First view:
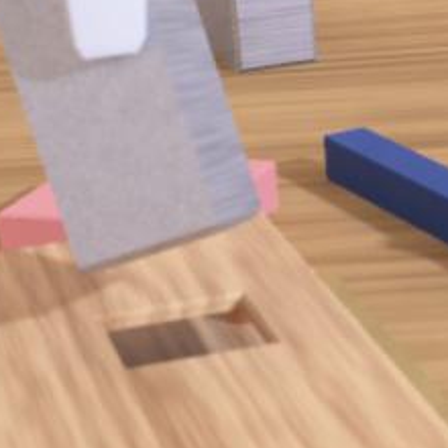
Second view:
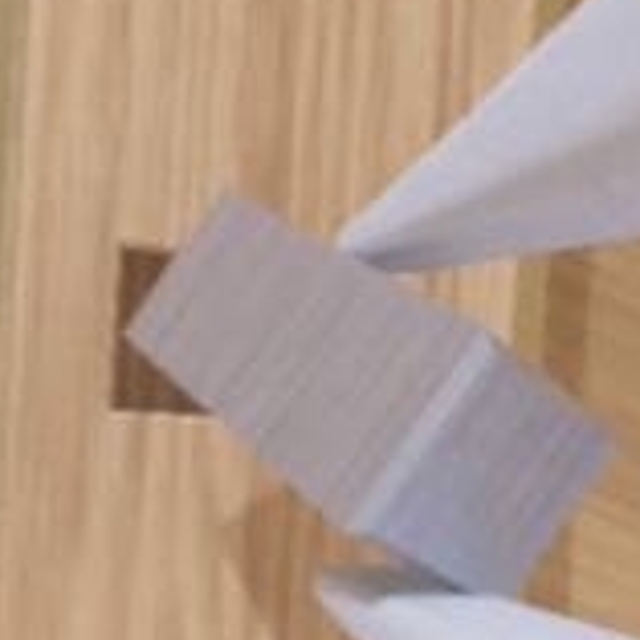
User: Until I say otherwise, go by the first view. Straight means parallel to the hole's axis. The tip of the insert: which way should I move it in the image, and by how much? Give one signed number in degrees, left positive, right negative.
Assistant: 12°
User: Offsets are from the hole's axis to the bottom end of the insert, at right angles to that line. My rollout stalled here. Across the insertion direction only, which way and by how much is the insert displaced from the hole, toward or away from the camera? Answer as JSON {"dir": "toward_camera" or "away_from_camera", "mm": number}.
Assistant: {"dir": "toward_camera", "mm": 3}
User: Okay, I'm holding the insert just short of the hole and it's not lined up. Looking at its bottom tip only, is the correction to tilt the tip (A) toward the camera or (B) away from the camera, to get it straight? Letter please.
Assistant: B
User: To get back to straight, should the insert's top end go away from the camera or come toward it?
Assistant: Toward
